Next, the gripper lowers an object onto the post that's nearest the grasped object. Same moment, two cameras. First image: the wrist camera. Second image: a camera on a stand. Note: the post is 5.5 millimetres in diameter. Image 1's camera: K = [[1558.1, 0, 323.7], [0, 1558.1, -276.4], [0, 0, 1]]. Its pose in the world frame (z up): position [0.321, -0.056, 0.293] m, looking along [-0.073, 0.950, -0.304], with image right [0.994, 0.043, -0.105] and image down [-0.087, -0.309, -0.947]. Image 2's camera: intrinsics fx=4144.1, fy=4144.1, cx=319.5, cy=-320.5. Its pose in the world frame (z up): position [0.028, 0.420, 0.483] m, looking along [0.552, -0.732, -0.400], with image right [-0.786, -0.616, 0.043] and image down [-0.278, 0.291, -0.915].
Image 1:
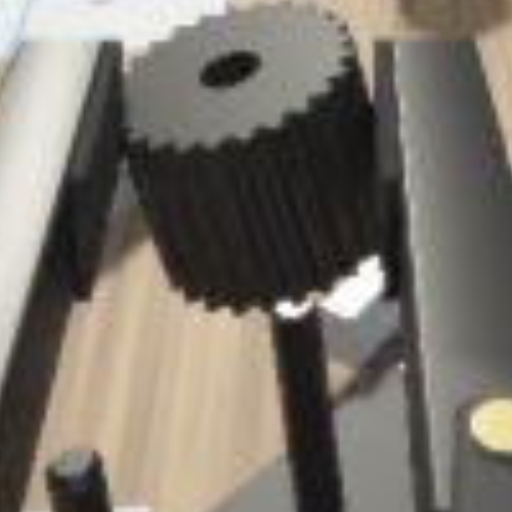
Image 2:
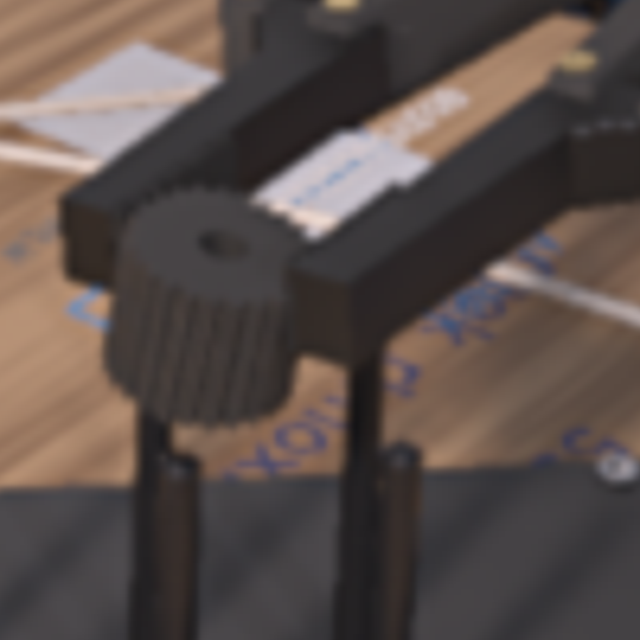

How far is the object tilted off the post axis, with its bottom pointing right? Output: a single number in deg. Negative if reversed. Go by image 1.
9
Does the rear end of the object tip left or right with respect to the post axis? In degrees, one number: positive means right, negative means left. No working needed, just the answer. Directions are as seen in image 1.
-9
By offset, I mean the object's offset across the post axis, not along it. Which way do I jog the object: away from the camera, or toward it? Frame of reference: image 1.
away
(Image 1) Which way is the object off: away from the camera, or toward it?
toward
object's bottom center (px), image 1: (281, 228)
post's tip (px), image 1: (292, 304)
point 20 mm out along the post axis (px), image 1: (270, 138)
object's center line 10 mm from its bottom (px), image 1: (254, 146)
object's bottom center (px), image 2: (197, 370)
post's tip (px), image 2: (181, 457)
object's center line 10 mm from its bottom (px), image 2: (211, 305)
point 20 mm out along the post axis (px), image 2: (186, 321)
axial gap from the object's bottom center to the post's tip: 11 mm
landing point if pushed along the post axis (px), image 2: (194, 447)
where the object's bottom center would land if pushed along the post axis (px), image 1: (293, 322)
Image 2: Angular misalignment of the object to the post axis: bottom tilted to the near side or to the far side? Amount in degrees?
3° to the far side
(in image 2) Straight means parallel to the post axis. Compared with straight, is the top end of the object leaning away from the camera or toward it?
Toward
